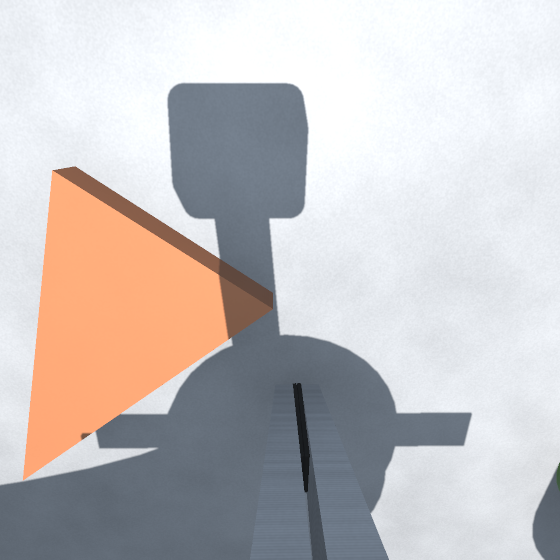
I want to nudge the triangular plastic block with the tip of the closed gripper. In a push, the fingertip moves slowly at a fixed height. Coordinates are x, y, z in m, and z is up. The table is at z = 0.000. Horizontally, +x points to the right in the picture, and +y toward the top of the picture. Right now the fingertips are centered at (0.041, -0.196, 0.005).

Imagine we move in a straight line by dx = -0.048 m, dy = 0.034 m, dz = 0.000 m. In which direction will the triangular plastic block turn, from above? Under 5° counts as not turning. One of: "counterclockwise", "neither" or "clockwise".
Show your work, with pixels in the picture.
The push goes from (296, 399) to (153, 317).
In the picture, it goes mostly left.
The center of mass is at (120, 327).
The push's line passes above the center of mass.
Pushing left, above the center of mass, turns it counterclockwise.
Answer: counterclockwise
